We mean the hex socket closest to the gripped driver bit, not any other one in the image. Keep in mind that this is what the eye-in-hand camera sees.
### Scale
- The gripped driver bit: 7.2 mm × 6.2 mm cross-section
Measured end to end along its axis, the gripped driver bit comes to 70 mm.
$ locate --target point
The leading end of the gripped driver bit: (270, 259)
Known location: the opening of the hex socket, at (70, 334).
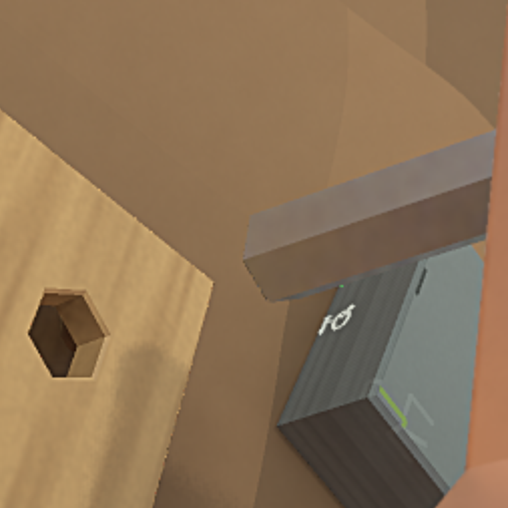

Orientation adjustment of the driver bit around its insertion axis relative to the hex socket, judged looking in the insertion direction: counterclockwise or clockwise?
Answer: clockwise
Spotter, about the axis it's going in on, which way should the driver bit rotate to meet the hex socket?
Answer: Clockwise
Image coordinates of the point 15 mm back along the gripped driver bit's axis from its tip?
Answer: (450, 199)
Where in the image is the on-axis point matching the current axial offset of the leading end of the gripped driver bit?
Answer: (270, 260)
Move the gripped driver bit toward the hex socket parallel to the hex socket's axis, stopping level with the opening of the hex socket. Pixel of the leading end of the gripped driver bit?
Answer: (71, 333)
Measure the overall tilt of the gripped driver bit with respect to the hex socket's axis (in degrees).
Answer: 2°
